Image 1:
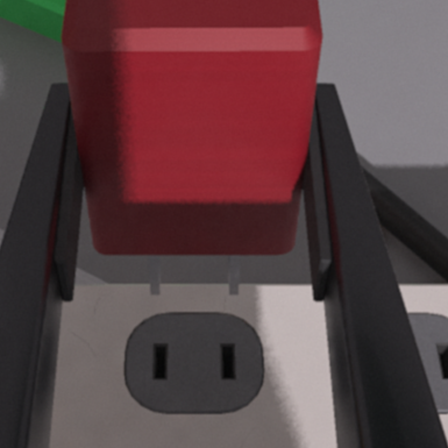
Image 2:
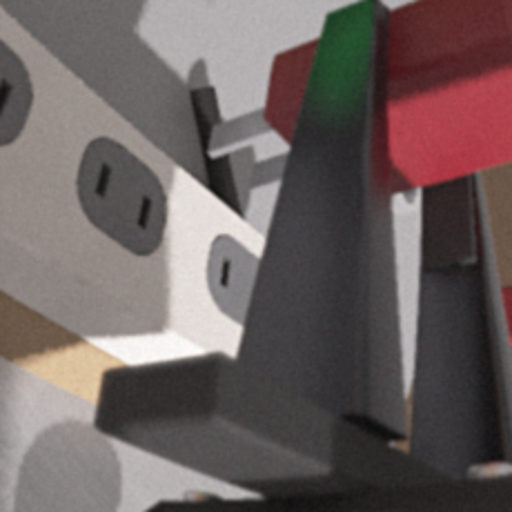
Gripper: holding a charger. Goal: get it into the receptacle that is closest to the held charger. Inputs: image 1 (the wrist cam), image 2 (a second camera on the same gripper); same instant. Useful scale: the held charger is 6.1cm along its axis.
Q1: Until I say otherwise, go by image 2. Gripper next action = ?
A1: It's lined up and straight, so slide it straight in.
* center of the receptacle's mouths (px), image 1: (194, 361)
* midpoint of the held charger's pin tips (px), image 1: (194, 279)
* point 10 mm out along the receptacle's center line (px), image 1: (194, 334)
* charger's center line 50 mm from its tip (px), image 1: (192, 62)
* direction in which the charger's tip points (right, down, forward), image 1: [0.01, 0.64, 0.77]
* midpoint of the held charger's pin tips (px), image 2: (232, 160)
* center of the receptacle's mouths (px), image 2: (124, 196)
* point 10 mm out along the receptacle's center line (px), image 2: (159, 184)
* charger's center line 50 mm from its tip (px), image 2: (483, 77)
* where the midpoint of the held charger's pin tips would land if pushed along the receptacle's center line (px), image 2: (124, 196)
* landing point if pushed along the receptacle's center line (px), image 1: (194, 361)
